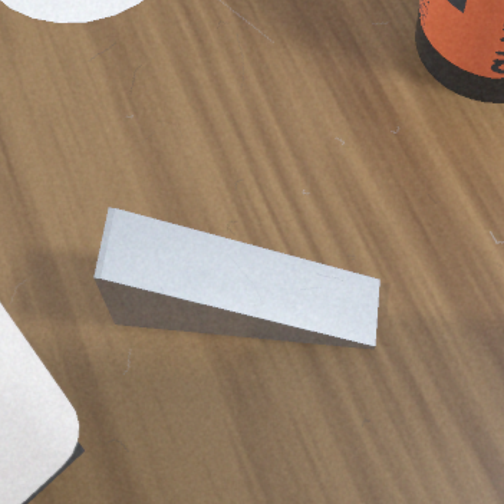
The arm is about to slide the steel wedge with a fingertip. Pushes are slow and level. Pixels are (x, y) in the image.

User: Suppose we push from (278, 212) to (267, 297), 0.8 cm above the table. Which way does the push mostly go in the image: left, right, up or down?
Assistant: down

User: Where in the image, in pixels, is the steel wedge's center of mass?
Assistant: (208, 284)

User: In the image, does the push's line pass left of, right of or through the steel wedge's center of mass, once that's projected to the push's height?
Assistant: Right of it

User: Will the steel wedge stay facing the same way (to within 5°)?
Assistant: No.
